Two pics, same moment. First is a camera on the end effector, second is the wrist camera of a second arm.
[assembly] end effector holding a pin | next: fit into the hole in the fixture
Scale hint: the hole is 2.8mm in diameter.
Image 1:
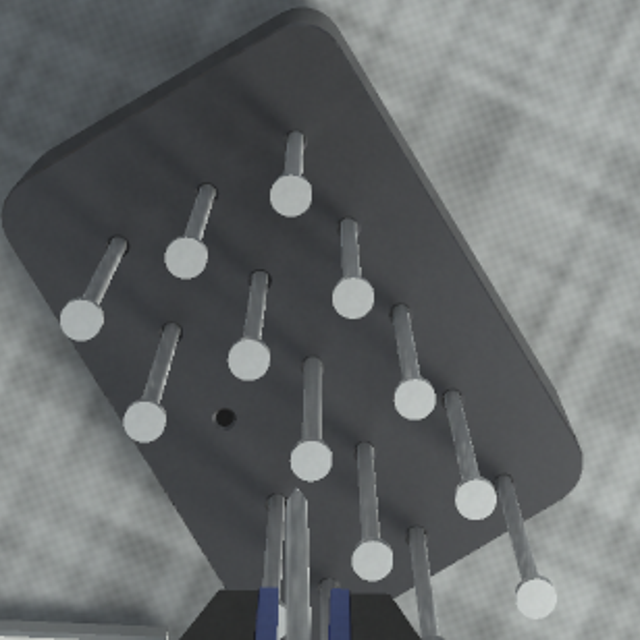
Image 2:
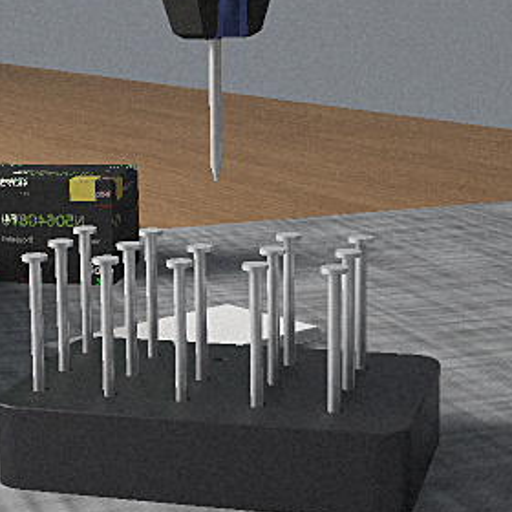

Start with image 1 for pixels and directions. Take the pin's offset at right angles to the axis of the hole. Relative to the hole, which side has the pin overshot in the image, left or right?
Right
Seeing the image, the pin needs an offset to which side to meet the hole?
The left
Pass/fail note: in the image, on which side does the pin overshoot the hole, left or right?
Right
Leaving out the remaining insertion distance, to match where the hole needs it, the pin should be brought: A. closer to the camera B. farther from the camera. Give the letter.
B
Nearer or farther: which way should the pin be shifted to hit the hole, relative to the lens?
Farther
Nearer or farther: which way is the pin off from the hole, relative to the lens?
Nearer
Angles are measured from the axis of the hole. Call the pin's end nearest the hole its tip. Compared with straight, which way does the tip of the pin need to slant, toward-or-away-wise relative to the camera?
Toward the camera
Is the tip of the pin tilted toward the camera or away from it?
away
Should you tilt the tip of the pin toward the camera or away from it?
toward
